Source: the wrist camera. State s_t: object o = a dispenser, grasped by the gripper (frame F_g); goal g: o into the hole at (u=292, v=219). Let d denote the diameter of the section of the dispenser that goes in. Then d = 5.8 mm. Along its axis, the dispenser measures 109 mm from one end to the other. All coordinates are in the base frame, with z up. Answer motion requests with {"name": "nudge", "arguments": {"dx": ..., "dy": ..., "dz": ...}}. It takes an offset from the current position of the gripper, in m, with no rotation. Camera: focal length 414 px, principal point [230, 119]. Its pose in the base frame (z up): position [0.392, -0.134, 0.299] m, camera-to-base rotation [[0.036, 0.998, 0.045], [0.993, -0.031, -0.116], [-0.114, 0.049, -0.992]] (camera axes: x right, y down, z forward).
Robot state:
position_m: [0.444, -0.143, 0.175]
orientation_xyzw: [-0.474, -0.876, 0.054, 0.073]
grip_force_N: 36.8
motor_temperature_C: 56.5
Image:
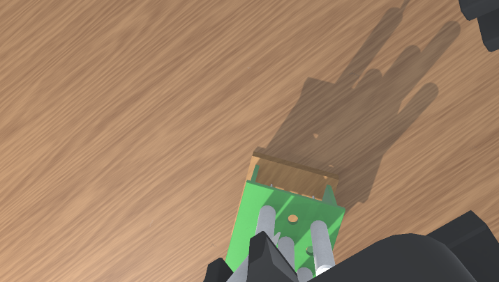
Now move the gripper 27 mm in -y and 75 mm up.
{"name": "nudge", "arguments": {"dx": 0.000, "dy": -0.027, "dz": 0.075}}
